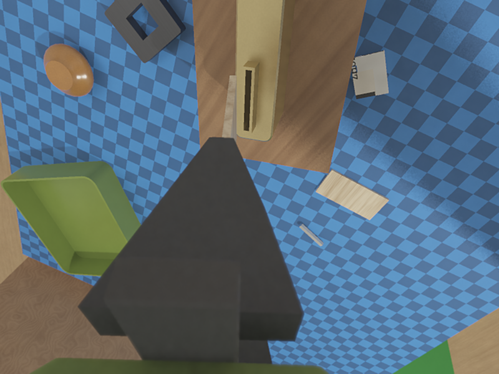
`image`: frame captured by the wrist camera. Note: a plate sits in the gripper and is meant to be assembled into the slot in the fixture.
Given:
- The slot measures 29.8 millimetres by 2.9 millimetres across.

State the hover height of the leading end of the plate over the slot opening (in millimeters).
23.1
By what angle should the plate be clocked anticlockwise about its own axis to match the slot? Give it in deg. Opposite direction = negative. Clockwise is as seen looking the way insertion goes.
+0.7
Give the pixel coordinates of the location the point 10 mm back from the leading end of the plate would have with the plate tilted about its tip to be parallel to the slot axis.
[225, 119]
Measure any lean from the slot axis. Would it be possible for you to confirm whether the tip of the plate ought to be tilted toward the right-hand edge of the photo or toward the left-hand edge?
It ought to be tilted toward the right-hand edge.
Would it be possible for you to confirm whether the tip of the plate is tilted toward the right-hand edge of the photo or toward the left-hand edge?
It is tilted toward the left-hand edge.
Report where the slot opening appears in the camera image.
[247, 102]
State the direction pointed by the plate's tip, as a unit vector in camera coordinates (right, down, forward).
[0.02, -0.73, 0.69]
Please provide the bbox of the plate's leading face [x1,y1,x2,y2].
[229, 75, 236, 138]
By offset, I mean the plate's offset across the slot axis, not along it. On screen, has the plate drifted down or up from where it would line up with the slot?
Up
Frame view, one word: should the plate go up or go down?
down
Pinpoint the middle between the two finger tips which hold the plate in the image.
[223, 184]
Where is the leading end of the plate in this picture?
[233, 109]
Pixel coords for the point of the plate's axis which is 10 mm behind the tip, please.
[232, 124]
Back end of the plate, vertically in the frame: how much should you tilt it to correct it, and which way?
10.4°, up
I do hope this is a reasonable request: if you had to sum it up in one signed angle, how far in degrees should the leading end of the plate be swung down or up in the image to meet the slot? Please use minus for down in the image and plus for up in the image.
-10.4°
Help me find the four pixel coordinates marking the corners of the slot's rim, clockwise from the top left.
[245, 69], [251, 70], [249, 131], [243, 130]
